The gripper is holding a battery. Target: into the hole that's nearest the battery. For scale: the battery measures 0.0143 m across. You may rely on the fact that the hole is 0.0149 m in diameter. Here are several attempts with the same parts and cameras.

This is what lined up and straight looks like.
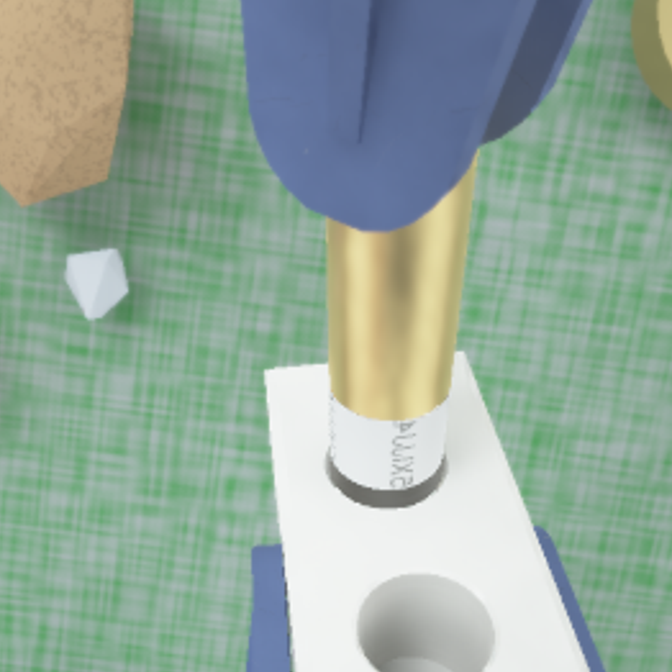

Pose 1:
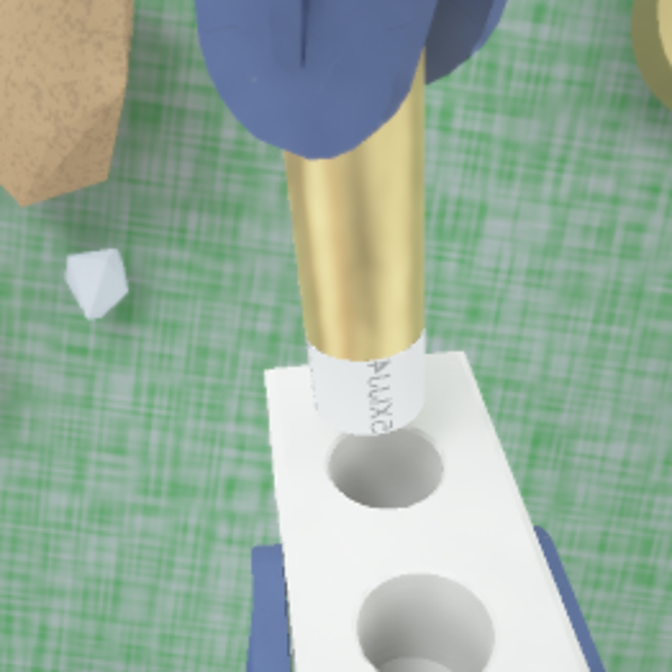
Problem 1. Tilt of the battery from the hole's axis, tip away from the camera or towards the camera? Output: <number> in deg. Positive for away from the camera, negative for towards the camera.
-1

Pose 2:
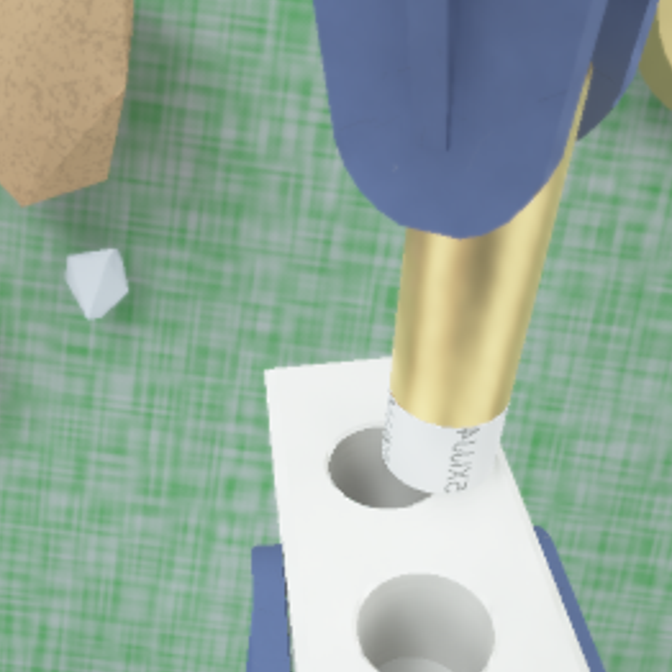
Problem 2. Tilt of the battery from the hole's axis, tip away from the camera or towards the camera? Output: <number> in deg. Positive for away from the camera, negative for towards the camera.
+1

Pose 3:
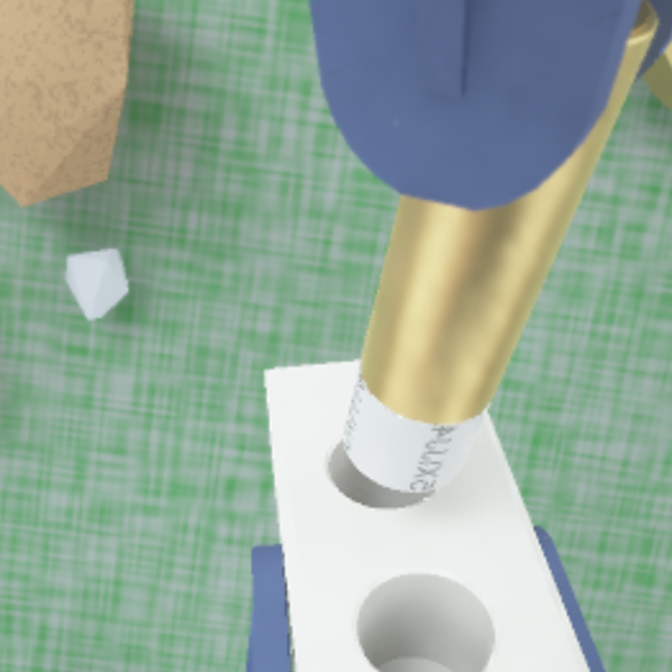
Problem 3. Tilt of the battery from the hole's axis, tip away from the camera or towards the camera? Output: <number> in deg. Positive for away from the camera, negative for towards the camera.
+5
